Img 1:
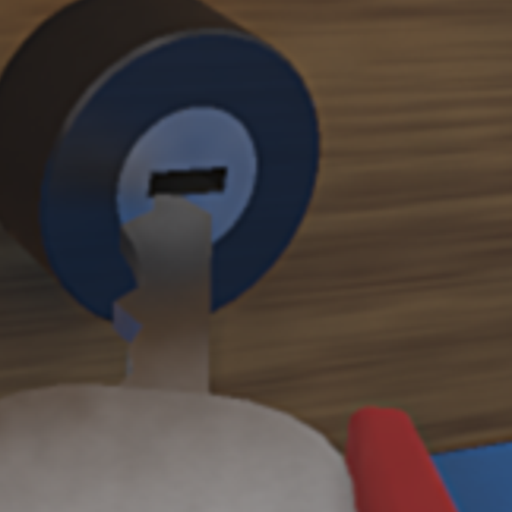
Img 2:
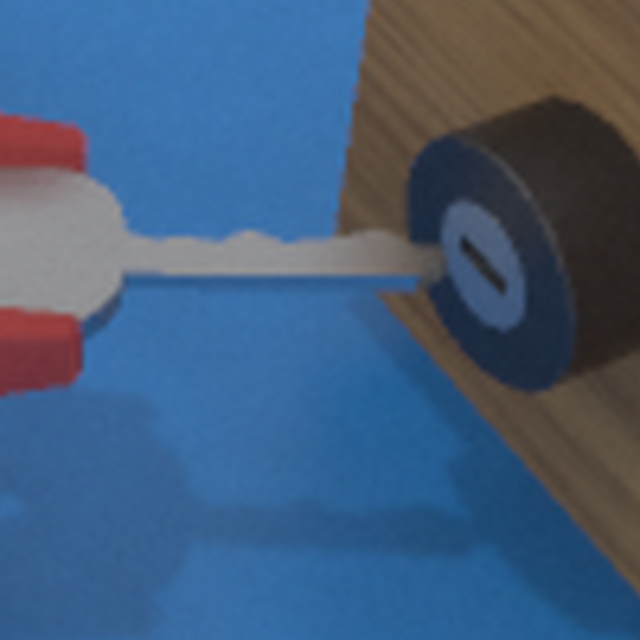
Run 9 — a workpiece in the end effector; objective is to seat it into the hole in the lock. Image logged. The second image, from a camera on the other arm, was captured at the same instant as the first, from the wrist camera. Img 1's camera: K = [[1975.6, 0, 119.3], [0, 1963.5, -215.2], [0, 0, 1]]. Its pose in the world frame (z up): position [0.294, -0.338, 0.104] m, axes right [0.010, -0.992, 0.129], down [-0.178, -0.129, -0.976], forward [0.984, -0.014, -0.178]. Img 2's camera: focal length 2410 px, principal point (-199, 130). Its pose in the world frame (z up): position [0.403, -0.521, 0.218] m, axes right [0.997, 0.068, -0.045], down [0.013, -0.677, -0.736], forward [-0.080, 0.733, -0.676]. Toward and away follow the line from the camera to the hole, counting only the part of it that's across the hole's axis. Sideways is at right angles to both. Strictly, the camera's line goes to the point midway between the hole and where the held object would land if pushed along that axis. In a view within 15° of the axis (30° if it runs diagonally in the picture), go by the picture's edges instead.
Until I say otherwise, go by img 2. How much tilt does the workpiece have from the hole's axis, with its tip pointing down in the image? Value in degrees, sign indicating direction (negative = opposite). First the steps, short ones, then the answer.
Tip at (444, 260)
30 mm back along its center line: (142, 257)
If it were straight, that would be at (185, 359)
The difference has a component of 113.7 px up in the image
At about 10.12 px/mm, that's 113.7 / 10.12 = 11.2 mm
Its rear end leans asin(11.2 / 30) = 22° that way, so its tip points down in the image
Answer: 22
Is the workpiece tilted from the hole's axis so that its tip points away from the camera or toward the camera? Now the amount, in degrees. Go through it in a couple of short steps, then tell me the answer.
If it were straight, the workpiece would be seen about 61° from end-on
It's seen about 83° from end-on
Its rear end leans 83 - 61 = 22° away from the camera, so its tip points toward the camera
Answer: Toward, 22°
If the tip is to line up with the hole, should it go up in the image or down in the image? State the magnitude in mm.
Down, 1.8 mm
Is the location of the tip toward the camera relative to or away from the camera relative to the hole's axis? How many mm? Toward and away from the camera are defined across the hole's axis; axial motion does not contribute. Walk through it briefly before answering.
Img 2: tip at (444, 260), hole at (483, 265)
Img 1: tip at (166, 207), hole at (187, 182)
Let g be the gap along the axis, d the offset away from img 2's camera, and s the offset downward in img 2
s ≈ -1.8 mm
In img 2 it looks 3.3 mm out along the axis: 0.87 g + 0.49 d = 3.3
In img 1 it looks 2.7 mm across the axis (down is positive): 1.0 d + 0.01 s = 2.7
Solving: g = 2.3 mm, d = 2.7 mm
Answer: Away, 2.7 mm
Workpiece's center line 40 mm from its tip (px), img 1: (147, 478)
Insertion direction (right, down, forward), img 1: [-0.46, -0.22, 0.86]
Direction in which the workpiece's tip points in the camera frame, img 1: [0.05, -0.22, 0.97]
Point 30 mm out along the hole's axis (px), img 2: (222, 365)
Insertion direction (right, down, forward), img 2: [0.91, -0.31, 0.27]
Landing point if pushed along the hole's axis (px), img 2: (463, 253)
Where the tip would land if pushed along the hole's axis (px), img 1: (154, 196)
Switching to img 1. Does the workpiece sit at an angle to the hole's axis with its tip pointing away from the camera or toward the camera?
Away
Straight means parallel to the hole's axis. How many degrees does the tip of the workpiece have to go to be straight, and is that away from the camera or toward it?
23°, toward the camera
